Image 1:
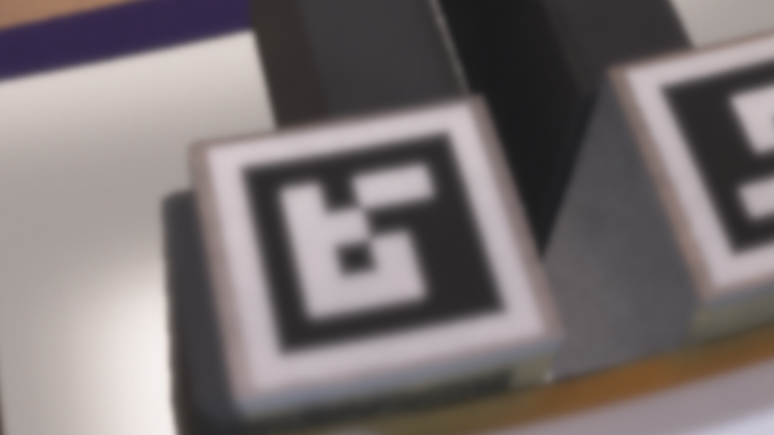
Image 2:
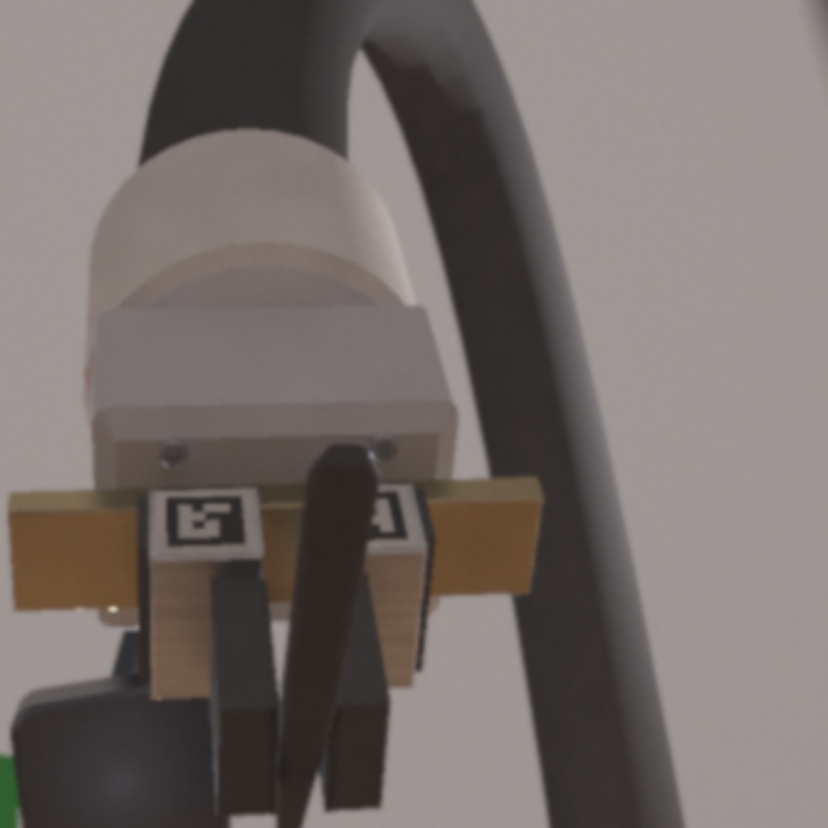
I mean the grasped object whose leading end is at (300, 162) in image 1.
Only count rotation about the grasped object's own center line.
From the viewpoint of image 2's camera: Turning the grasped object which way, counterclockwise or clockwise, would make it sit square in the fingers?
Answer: Counterclockwise

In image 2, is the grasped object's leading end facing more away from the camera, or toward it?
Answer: Toward

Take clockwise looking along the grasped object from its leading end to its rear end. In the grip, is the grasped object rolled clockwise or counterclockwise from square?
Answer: Clockwise
